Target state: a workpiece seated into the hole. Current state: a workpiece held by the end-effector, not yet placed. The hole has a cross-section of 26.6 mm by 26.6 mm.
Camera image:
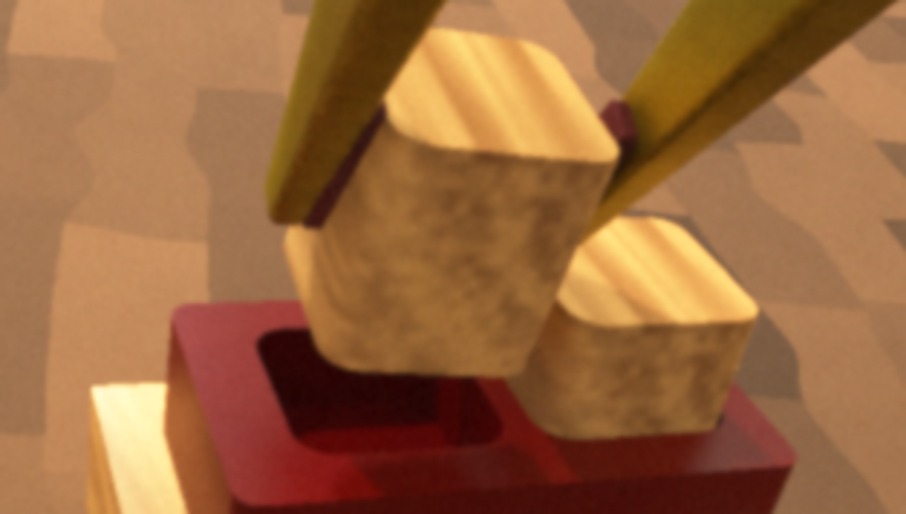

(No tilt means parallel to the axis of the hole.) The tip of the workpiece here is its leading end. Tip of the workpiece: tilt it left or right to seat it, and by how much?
Right by 7°

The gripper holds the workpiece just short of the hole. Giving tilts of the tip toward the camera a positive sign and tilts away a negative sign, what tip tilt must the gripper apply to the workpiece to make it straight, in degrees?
+4°

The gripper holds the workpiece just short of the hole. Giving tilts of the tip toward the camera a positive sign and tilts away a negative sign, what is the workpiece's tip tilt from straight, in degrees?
-4°

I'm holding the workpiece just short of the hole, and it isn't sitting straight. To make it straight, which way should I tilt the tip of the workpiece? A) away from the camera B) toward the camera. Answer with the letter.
B

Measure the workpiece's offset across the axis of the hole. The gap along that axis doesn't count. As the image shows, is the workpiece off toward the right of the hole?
Yes

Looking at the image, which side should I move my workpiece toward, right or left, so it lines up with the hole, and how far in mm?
Left, 1.1 mm

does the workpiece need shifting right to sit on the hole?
no
